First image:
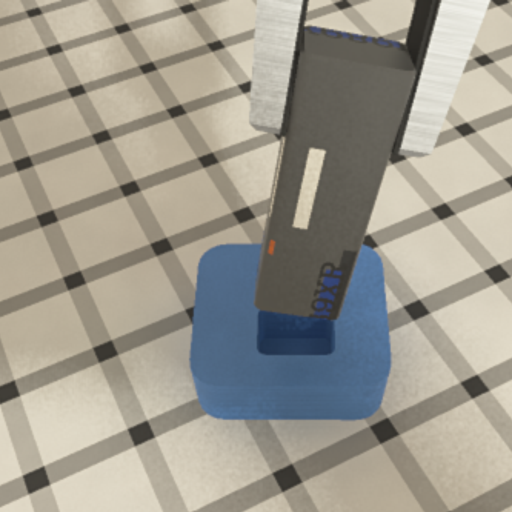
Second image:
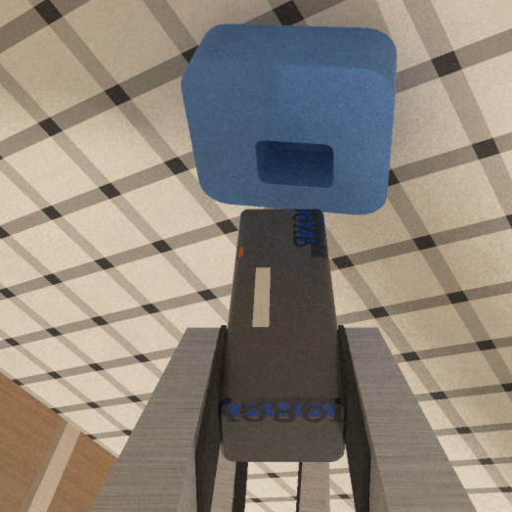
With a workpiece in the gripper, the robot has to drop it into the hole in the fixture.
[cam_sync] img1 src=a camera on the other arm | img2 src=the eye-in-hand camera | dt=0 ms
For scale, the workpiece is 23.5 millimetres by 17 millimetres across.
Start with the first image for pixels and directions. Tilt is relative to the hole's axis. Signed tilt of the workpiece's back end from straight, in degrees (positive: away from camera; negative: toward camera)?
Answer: +14°
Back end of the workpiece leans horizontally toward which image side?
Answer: Right
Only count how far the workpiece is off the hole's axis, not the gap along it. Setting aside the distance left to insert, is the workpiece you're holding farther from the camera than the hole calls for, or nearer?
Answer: Nearer
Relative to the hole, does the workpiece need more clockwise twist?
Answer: No.
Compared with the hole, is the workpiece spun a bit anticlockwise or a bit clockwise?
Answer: clockwise
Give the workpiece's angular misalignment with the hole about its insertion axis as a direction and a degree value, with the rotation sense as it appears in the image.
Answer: clockwise 2 deg
